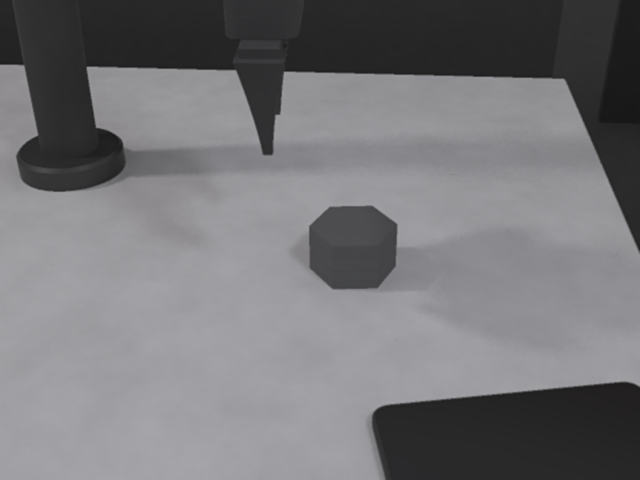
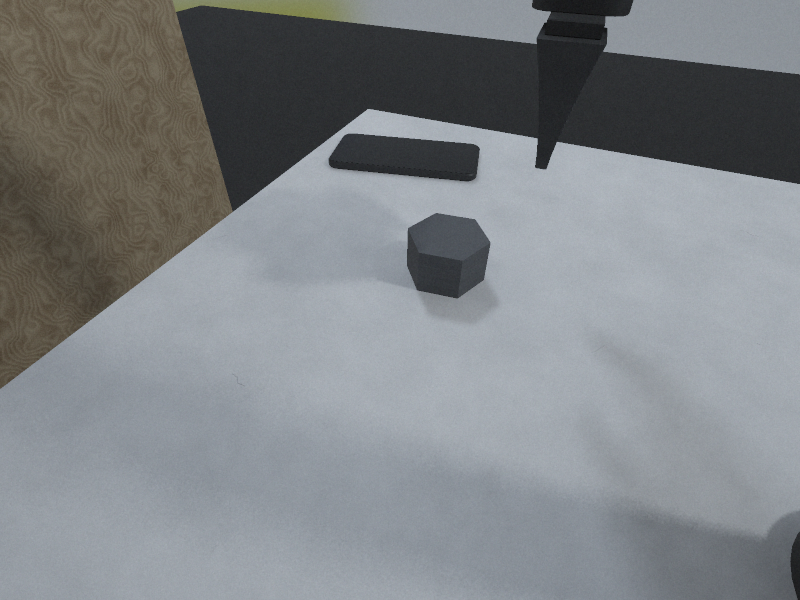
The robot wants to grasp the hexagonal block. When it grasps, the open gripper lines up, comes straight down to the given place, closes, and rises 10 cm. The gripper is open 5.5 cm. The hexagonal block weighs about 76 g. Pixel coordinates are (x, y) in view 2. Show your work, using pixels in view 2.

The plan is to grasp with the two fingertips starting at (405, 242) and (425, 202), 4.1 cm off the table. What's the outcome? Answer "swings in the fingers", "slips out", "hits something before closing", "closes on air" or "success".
Way in: clear.
Between the pads: nothing. They close 0.6 cm short of it.
Answer: closes on air
